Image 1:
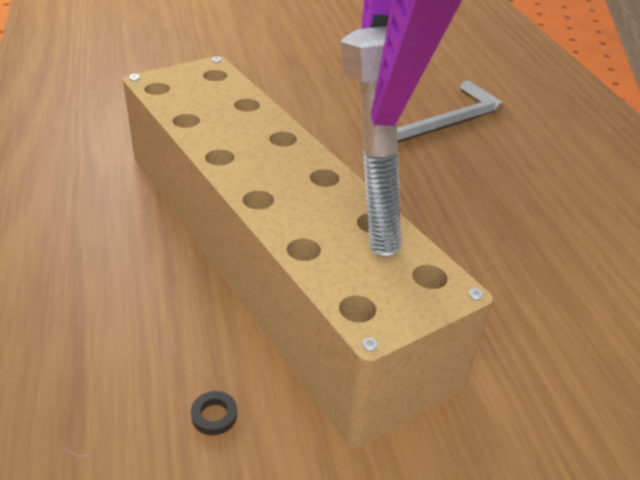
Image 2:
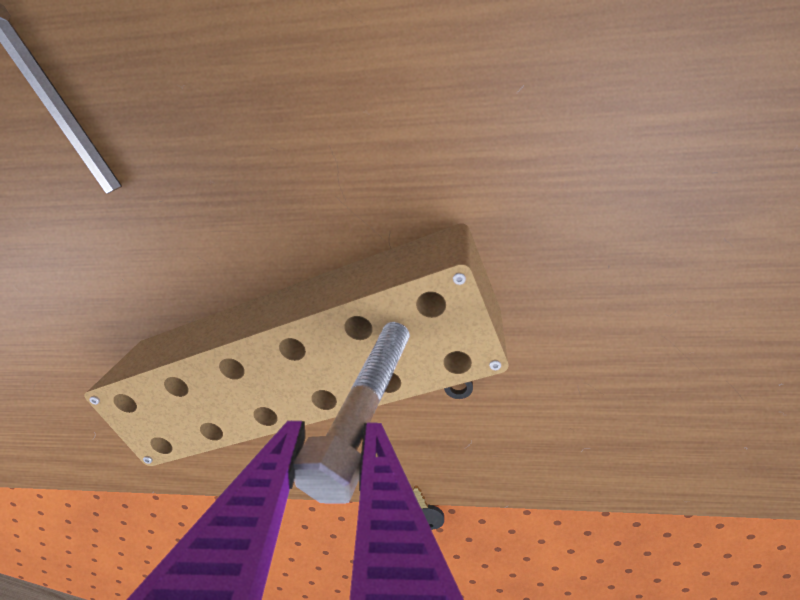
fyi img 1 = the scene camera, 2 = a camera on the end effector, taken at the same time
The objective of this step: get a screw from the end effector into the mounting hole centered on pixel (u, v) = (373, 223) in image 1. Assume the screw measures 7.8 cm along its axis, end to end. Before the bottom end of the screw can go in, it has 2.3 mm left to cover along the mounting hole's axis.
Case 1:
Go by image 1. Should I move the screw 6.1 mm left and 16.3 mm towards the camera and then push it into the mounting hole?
No. That move goes the wrong way. Swing the screw's tail end 10° right and 9° towards the camera, pivoting on its tip. Move the screw 6.1 mm left and 16.3 mm away from the camera. Then guide it straight in.
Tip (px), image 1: (385, 248)
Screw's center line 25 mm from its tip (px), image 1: (382, 187)
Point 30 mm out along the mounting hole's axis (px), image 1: (381, 158)
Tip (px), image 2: (396, 331)
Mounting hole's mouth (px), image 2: (358, 328)
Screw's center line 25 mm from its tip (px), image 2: (377, 370)
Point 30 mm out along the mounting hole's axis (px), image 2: (343, 369)
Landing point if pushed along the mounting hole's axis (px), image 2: (397, 329)
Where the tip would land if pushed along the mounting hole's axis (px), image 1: (385, 252)

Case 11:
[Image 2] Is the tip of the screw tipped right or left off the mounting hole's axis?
Right

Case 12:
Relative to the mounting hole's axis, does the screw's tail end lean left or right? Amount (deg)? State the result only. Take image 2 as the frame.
9° left

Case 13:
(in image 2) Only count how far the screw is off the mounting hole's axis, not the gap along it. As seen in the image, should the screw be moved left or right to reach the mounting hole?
Left
